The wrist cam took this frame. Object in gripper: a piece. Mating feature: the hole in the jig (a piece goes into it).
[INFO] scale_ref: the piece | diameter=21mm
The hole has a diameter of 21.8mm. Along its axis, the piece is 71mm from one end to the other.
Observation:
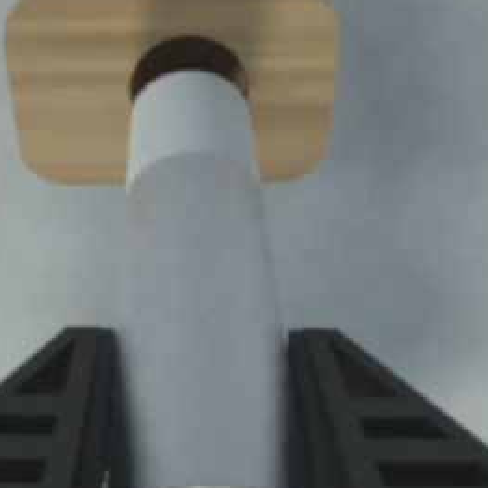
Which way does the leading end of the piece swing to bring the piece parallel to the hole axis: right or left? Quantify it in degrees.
right, 0.3 degrees
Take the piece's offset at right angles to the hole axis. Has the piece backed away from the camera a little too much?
Yes
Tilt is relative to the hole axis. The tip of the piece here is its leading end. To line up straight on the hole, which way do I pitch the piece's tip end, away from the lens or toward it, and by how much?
Away from the lens, 7.1°
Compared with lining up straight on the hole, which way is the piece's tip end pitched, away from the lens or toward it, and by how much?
Toward the lens, 7.1°
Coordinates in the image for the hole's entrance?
(189, 91)
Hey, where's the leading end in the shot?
(190, 119)
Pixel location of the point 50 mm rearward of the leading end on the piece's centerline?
(200, 364)
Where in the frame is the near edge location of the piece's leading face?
(188, 70)
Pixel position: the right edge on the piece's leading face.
(248, 117)
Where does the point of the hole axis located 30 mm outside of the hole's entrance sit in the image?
(192, 185)
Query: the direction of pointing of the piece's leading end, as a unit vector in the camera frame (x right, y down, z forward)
[0.00, -0.59, 0.81]
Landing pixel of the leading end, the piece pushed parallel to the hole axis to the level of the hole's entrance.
(189, 108)
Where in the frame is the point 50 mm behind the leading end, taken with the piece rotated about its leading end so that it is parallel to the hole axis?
(197, 329)
